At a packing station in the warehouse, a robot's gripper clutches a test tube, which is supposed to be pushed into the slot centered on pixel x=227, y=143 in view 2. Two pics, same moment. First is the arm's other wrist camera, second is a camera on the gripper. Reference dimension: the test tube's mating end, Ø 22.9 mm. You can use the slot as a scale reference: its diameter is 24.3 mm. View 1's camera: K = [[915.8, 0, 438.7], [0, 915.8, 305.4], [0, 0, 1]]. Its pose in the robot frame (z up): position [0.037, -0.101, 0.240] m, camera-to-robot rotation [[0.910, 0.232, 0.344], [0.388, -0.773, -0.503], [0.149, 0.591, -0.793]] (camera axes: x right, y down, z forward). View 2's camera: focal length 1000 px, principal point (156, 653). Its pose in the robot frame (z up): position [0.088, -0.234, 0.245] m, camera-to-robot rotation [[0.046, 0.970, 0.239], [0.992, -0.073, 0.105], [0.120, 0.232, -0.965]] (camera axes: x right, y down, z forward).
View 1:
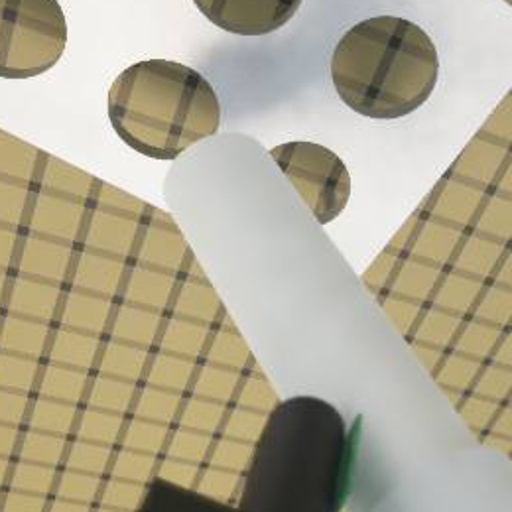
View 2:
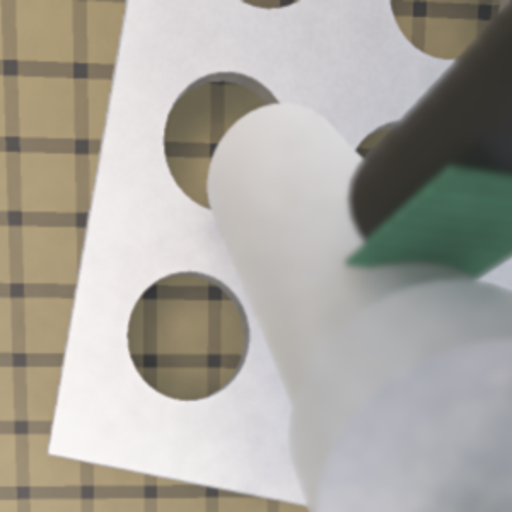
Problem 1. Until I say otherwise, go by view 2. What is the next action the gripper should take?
Swing the test tube's rear end 26° up in the image, pivoting on its tip. Shift the test tube 3.0 mm left and 12.1 mm up in the image. Then slide it straight in.
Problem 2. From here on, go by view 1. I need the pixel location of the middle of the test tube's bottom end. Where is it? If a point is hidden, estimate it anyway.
(216, 177)
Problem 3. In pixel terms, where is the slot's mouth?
(164, 111)
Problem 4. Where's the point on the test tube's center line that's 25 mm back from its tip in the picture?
(268, 256)
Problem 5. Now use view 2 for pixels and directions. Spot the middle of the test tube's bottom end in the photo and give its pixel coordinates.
(276, 180)
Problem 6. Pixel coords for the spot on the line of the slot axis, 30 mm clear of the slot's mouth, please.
(263, 93)
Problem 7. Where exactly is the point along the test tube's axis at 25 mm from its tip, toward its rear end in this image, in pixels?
(306, 228)
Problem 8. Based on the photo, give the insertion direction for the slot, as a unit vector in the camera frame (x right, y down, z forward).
[-0.12, -0.23, 0.97]
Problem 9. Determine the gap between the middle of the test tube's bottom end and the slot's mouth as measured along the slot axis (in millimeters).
27.6
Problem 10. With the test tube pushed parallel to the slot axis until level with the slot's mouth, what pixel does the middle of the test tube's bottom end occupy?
(242, 213)
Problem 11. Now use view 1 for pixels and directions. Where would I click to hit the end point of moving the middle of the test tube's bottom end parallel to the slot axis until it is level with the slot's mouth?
(221, 118)
